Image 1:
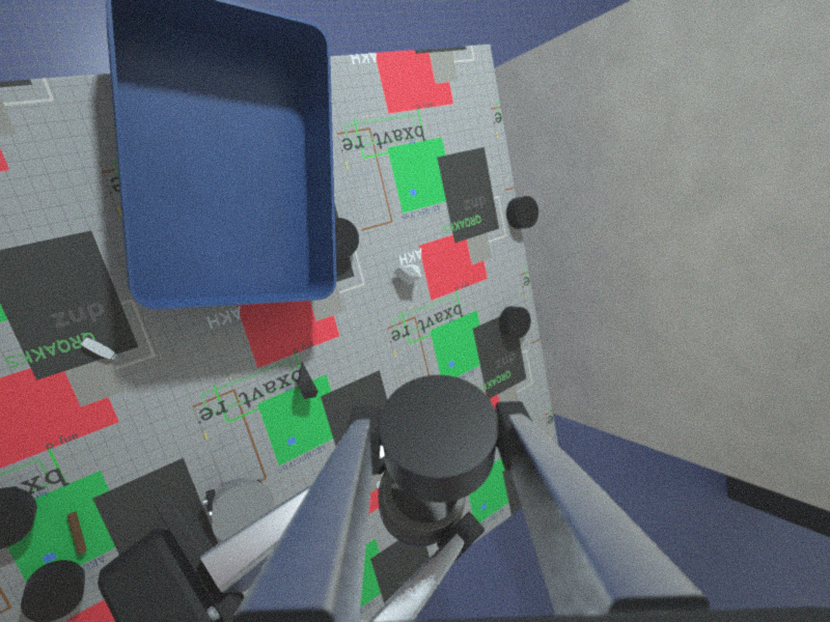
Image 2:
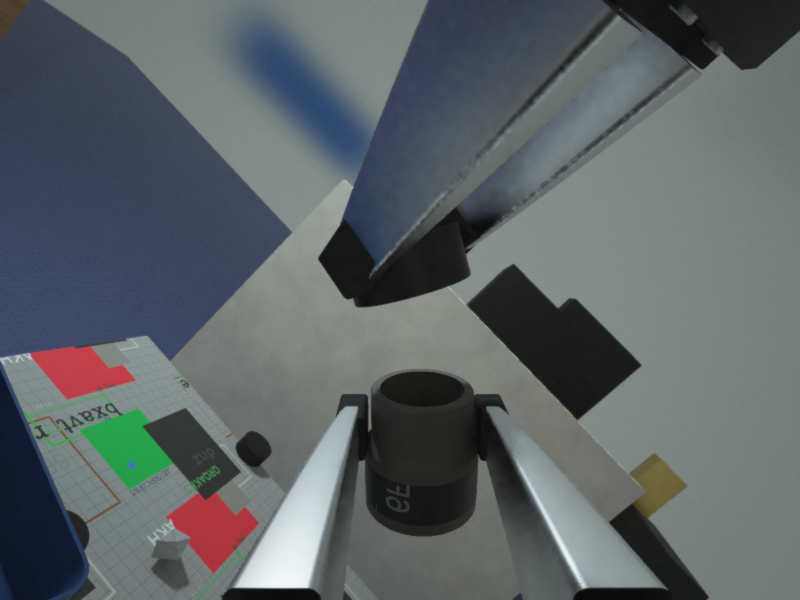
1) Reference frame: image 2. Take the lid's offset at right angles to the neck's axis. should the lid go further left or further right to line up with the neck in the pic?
further right

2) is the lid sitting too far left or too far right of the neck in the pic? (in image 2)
too far left

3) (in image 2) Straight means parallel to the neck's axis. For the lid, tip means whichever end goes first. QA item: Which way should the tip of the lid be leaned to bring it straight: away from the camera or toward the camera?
The tip should be leaned 5° away from the camera.

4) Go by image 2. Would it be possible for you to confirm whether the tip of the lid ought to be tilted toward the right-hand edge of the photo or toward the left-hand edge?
It ought to be tilted toward the left-hand edge.

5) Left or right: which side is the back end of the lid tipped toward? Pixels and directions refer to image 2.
Left

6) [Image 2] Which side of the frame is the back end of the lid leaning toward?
Left

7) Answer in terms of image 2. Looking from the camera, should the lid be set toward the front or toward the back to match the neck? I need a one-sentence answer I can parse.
It should be set toward the front.
